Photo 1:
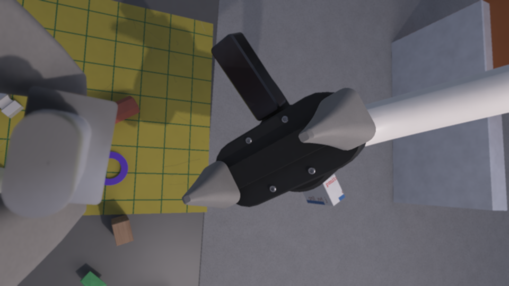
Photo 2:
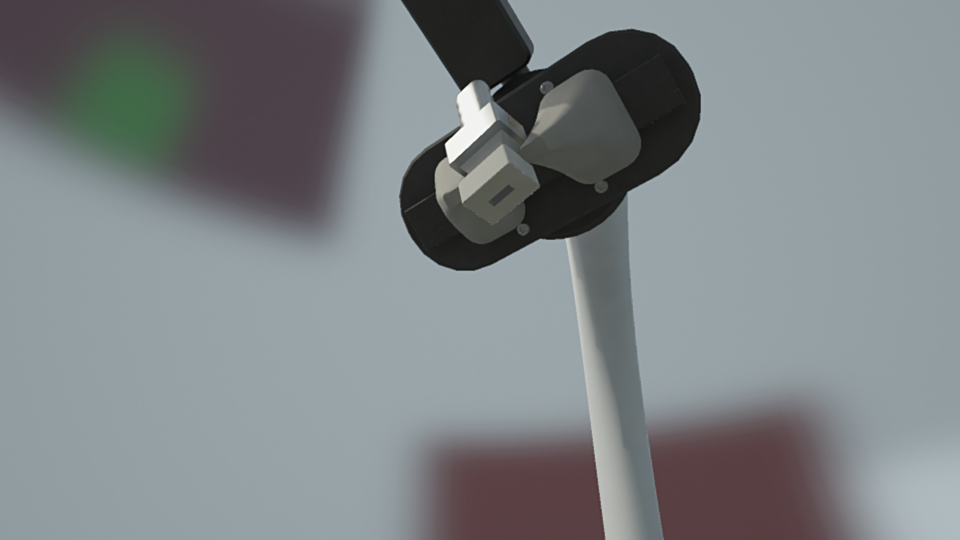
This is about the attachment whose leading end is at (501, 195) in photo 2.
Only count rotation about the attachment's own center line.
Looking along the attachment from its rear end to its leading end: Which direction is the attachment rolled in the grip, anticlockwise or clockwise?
clockwise
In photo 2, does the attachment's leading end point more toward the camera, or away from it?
toward
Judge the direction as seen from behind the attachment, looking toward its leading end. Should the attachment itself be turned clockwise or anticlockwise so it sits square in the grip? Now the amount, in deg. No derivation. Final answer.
9° anticlockwise
